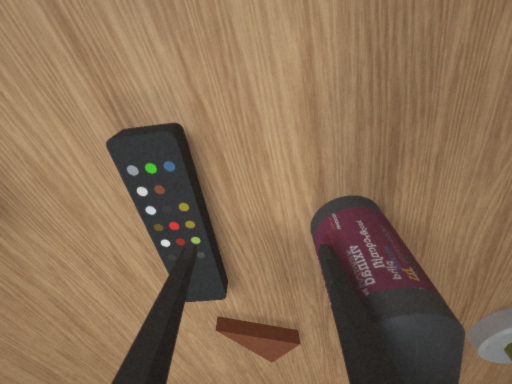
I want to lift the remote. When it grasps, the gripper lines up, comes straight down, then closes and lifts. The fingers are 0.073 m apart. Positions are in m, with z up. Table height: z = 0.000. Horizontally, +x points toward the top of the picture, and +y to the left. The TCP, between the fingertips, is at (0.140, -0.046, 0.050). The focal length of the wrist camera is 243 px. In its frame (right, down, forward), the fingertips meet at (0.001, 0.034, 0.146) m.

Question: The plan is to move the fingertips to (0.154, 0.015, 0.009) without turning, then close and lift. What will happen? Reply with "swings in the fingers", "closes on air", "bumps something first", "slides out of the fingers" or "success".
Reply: success

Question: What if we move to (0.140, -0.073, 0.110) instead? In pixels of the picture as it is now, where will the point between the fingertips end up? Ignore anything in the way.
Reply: (326, 361)

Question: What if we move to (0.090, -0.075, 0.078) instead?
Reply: (303, 341)
